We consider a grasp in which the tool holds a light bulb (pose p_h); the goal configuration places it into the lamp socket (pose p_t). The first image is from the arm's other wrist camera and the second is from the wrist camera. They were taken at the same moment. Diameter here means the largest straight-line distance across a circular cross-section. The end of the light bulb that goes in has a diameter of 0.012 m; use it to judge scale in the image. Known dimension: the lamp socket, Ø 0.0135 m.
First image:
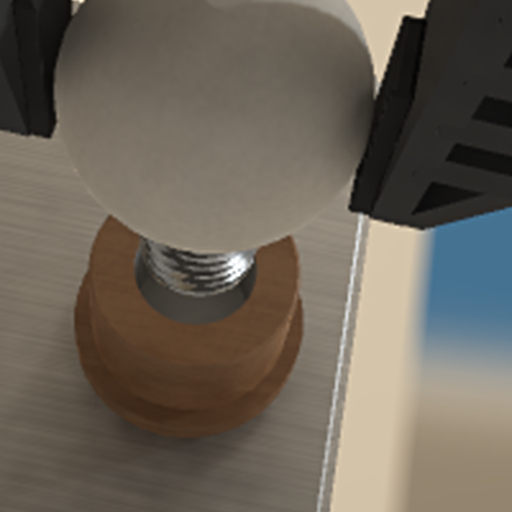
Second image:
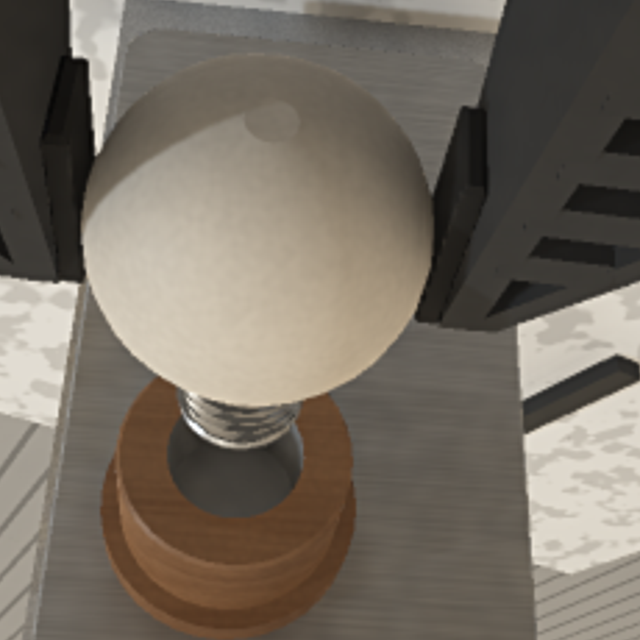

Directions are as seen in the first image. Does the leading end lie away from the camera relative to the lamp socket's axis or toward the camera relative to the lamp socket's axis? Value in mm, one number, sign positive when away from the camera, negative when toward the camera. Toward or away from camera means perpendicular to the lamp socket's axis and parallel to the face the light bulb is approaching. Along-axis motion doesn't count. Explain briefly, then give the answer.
The first image: leading end at [198, 245], lamp socket at [196, 267]
The second image: leading end at [240, 393], lamp socket at [235, 452]
Let g be the gap along the axis, d the offset away from the first image's camera, and s the offset to the right in the first image
s ≈ 0.0 mm
In the first image it looks 2.2 mm out along the axis: 0.44 g + 0.9 d = 2.2
In the second image it looks 5.5 mm out along the axis: 0.4 g - 0.91 d - 0.13 s = 5.5
Solving: g = 9.1 mm, d = -2.0 mm
Answer: -2.0
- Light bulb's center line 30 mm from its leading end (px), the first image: [218, 72]
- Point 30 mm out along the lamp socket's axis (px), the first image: [214, 115]
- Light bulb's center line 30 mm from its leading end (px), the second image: [261, 207]
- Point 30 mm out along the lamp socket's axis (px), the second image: [254, 296]
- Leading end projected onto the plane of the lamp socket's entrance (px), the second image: [235, 434]
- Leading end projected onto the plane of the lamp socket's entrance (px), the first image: [193, 283]

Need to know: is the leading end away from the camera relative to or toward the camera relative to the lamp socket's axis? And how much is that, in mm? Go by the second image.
Away, 2.0 mm
